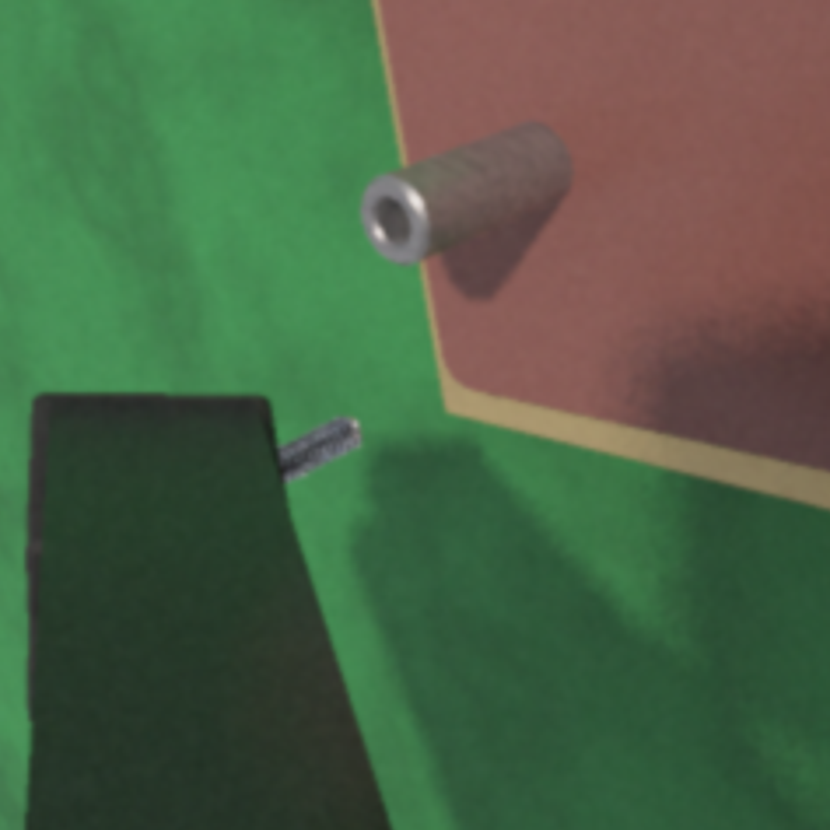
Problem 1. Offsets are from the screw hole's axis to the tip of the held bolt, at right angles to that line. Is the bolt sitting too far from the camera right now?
Yes
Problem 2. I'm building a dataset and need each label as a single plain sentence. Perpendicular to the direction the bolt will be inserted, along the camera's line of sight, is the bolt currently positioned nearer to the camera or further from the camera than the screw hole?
It is positioned further from the camera.
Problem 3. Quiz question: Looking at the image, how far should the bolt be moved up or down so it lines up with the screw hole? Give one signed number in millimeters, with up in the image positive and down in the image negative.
+14 mm
